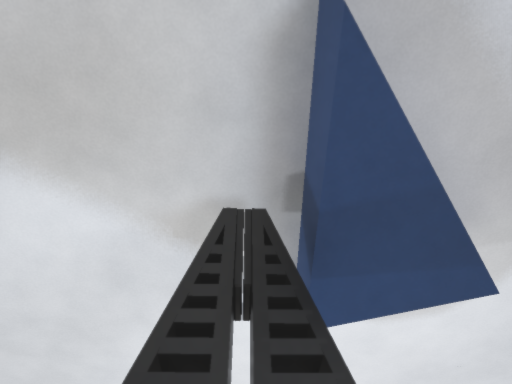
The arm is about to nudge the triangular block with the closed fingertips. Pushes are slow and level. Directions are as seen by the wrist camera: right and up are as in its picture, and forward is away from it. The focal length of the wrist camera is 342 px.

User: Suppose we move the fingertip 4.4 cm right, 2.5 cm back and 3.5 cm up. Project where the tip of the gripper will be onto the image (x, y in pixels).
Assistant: (417, 98)

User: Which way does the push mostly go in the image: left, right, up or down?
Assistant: right

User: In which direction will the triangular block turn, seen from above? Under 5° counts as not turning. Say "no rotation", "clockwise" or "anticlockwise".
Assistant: clockwise

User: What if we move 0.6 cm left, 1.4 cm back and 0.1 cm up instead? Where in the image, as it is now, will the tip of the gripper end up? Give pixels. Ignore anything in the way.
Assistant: (221, 226)

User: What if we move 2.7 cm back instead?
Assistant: (240, 237)
